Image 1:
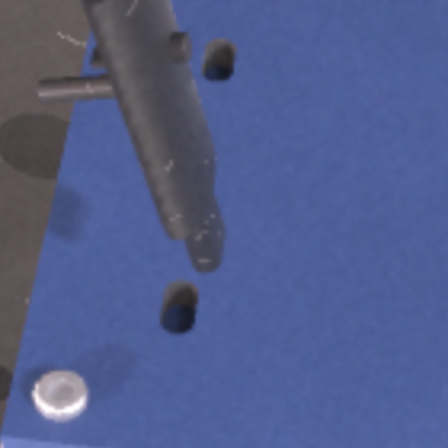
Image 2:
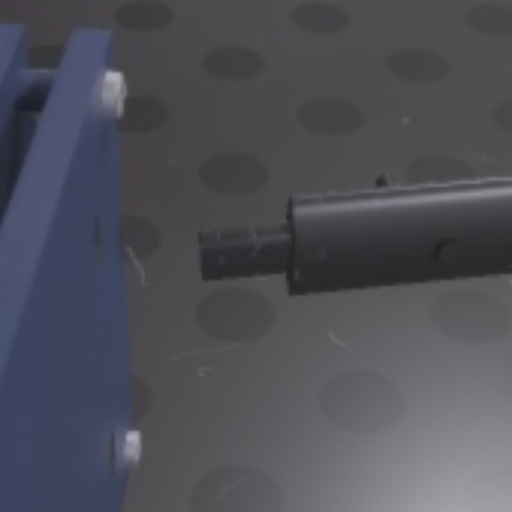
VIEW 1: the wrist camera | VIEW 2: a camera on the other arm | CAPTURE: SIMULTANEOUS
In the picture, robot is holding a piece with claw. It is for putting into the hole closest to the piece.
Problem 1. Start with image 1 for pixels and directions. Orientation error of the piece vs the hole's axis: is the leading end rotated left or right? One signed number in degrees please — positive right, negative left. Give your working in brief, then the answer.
Leading end at (209, 248)
30 mm back along its center line: (138, 36)
If it were straight, that would be at (221, 31)
The difference has a component of 82.2 px left
At about 11.57 px/mm, that's 82.2 / 11.57 = 7.1 mm
Its rear end leans asin(7.1 / 30) = 14° that way, so its leading end points right
Answer: 14

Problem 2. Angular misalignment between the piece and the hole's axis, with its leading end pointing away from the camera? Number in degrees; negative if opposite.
0

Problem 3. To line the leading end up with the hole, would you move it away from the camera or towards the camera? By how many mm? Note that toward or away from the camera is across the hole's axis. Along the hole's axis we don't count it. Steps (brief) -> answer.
Image 1: leading end at (209, 248), hole at (179, 306)
Image 2: leading end at (201, 255), hole at (97, 242)
Let g be the gap along the axis, d the offset away from image 1's camera, and s the offset to the right in image 1
s ≈ 2.9 mm
In image 1 it looks 6.0 mm out along the axis: 0.6 g + 0.8 d - 0.01 s = 6.0
In image 2 it looks 11.9 mm out along the axis: 0.99 g + 0.12 d - 0.12 s = 11.9
Solving: g = 12.6 mm, d = -1.9 mm
Answer: Away, 1.9 mm
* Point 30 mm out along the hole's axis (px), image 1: (185, 115)
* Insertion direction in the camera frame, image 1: [0.08, 0.58, 0.81]
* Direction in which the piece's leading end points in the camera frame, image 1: [0.32, 0.57, 0.76]
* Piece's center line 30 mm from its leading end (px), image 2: (455, 231)
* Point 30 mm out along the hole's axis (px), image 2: (352, 260)
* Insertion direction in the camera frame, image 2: [-1.00, -0.07, 0.05]
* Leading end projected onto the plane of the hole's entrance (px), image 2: (92, 248)
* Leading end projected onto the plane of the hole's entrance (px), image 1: (205, 322)

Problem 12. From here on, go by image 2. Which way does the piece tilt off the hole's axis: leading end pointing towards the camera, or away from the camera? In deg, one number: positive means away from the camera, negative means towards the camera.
-10

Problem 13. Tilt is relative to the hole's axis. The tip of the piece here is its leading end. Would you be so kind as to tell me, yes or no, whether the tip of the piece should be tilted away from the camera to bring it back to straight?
Yes
